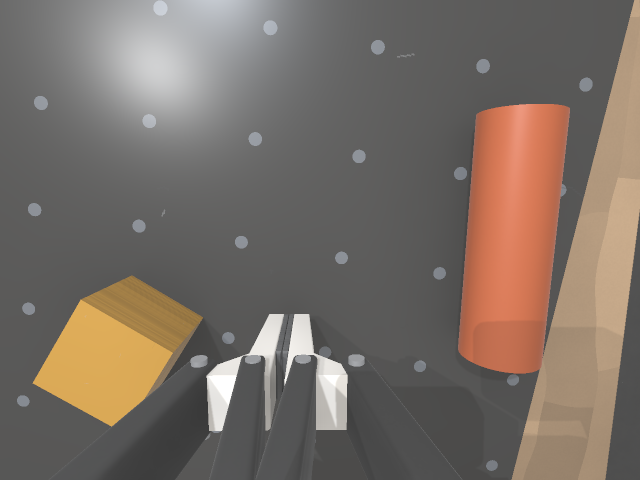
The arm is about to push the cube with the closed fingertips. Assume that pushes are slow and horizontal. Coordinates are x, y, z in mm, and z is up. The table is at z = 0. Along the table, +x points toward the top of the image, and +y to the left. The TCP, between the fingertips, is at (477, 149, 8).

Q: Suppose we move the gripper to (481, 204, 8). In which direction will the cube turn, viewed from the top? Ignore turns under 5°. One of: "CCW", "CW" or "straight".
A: CCW

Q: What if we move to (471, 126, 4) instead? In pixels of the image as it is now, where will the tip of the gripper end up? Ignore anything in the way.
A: (345, 341)

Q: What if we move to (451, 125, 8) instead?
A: (349, 391)
